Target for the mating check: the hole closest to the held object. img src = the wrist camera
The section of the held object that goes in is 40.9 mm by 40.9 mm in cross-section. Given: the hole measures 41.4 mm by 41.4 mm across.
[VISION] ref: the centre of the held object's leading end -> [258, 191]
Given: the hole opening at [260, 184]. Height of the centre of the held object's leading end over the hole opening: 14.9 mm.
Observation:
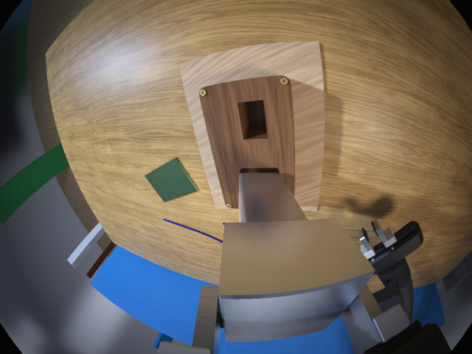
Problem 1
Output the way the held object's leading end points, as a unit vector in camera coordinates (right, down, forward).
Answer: [0.00, -0.35, 0.94]
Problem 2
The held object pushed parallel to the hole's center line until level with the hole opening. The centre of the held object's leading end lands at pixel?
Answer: [260, 183]
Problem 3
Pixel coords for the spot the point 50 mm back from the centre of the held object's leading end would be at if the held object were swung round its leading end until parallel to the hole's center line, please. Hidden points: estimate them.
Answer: [249, 228]
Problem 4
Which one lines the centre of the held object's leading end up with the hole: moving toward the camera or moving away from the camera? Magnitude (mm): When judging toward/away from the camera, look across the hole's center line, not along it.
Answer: away, 1.7 mm
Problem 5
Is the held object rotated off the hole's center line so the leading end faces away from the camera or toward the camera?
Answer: away
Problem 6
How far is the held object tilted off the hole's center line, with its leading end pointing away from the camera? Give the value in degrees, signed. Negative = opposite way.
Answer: 14
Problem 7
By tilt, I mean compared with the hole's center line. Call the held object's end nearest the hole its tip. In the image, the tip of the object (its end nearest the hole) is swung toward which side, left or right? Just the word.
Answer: left
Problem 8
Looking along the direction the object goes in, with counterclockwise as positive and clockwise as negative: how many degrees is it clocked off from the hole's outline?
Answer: -8°
